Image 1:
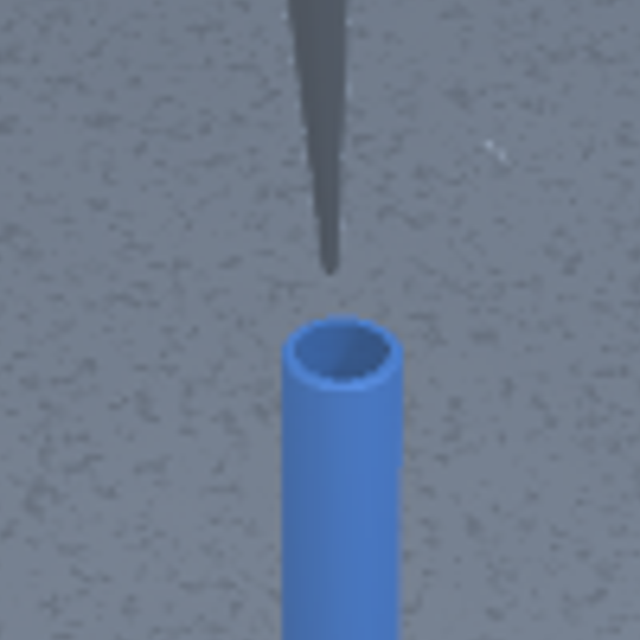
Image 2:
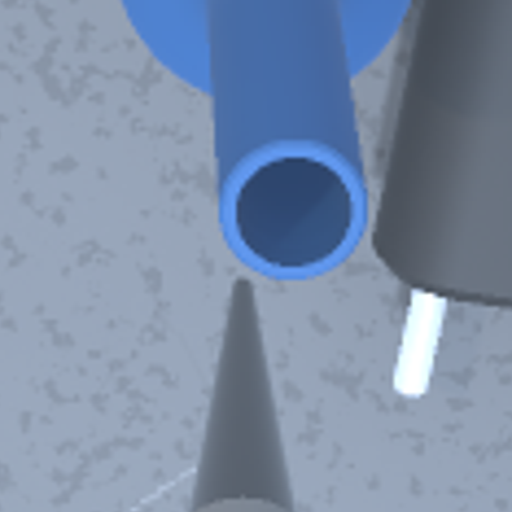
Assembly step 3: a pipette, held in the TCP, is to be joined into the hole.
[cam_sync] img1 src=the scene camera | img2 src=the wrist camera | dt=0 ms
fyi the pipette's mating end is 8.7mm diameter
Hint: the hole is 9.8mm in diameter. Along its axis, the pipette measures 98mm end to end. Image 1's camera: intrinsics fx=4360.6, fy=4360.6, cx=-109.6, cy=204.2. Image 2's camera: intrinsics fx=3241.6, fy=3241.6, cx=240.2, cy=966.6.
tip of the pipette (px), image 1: (330, 268)
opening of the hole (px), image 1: (341, 350)
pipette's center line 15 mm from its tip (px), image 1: (324, 147)
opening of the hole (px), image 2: (293, 212)
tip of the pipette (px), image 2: (242, 287)
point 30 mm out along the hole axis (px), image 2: (310, 372)
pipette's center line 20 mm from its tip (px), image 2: (242, 393)
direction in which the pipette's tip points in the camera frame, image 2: [0.00, -0.57, 0.82]
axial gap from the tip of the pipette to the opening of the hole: 13.8 mm
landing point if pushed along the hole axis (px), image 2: (237, 217)
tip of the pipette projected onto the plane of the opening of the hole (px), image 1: (329, 377)

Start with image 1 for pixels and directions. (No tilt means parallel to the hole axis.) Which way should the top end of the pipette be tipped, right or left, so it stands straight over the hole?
It should be tipped right.

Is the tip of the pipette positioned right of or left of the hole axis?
left

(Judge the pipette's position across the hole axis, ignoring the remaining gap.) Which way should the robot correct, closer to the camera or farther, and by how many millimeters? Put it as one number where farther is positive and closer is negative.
+4.6 mm

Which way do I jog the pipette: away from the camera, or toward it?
away

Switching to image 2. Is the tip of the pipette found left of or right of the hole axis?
left

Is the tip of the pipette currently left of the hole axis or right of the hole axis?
left
